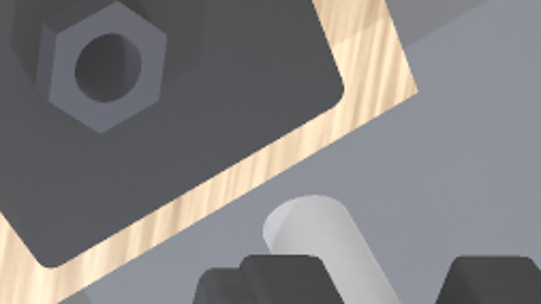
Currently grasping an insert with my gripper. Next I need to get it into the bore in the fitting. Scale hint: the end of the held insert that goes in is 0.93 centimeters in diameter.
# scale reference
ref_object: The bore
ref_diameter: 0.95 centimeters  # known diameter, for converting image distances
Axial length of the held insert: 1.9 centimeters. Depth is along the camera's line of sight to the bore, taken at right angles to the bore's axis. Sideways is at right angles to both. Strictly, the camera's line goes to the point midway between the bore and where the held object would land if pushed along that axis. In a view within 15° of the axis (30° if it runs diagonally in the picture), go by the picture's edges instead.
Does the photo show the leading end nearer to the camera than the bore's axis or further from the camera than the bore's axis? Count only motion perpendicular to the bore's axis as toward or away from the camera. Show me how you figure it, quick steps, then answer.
Leading end at [305, 225], bore at [108, 68]
Gap along the axis ≈ 28.2 mm
Pushed straight in, it lands at [165, 108]
Its miss has a component of 69.1 px further from the camera
Scale that way ≈ 6.54 px/mm
Offset = 69.1 / 6.54 = 10.6 mm
=> further
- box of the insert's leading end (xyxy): [262, 195, 349, 254]
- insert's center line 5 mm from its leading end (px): [326, 265]
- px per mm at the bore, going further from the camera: 6.6
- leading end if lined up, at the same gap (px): [239, 178]
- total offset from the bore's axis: 10.6 mm
